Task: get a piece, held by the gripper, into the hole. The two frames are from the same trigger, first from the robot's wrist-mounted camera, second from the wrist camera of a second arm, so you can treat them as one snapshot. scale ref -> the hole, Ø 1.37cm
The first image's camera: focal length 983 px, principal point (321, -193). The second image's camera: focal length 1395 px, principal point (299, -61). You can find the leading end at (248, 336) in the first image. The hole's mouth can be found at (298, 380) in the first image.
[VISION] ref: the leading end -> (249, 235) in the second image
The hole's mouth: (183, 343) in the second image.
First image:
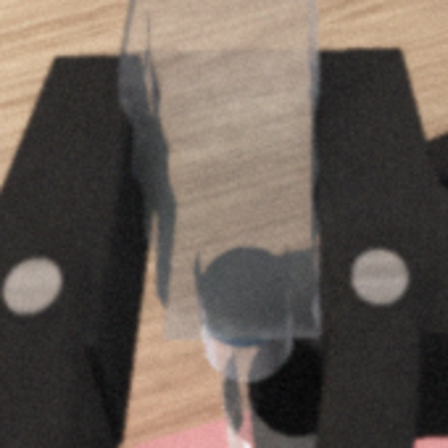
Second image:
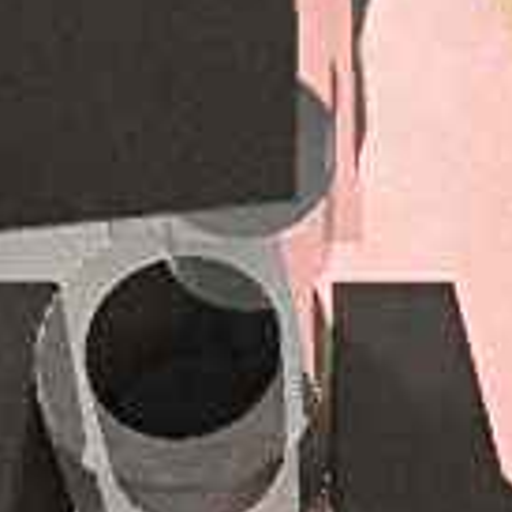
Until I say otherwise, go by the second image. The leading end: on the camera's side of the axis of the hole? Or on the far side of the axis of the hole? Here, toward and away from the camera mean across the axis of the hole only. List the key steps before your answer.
The second image: leading end at (249, 235), hole at (183, 343)
The first image: leading end at (248, 336), hole at (298, 380)
Let g be the gap along the axis, d the offset away from the second image's camera, and s the offset to the right in the second image
s ≈ 5.4 mm
In the second image it looks 6.3 mm out along the axis: 0.48 g + 0.88 d - 0.05 s = 6.3
In the first image it looks -6.4 mm across the axis (right is positive): -1.0 d - 0.09 s = -6.4
Solving: g = 2.8 mm, d = 5.9 mm
So: Far side
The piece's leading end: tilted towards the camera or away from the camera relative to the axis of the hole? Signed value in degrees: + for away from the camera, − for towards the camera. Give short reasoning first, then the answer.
If it were straight, the piece would be seen about 32° from end-on
It's seen about 31° from end-on
Its back end leans 32 - 31 = 1° towards the camera, so its leading end points away from the camera
So: +1
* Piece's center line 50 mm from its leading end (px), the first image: (228, 98)
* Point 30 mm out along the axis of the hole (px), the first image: (292, 259)
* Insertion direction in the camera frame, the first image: [0.01, 0.81, 0.59]
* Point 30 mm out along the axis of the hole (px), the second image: (141, 67)
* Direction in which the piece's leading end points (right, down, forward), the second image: [0.01, 0.69, 0.73]
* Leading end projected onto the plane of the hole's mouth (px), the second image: (250, 258)
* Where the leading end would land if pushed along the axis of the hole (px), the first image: (249, 347)
